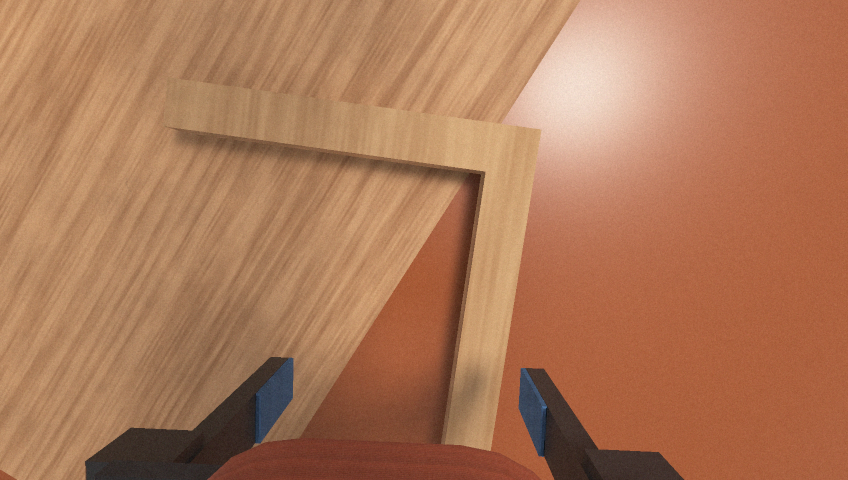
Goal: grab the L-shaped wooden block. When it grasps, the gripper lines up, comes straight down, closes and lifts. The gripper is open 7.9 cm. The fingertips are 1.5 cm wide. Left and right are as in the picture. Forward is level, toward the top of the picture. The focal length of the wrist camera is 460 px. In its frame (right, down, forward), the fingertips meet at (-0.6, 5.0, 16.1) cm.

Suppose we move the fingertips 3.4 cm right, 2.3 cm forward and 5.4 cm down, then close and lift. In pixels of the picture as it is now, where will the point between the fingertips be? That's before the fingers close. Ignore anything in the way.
(487, 290)

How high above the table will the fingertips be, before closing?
0.6 cm

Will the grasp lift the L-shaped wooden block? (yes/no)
yes

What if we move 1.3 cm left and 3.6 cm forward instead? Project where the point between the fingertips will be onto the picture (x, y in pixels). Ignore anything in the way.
(366, 281)

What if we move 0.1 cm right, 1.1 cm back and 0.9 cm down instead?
(411, 402)

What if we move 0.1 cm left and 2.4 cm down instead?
(408, 360)
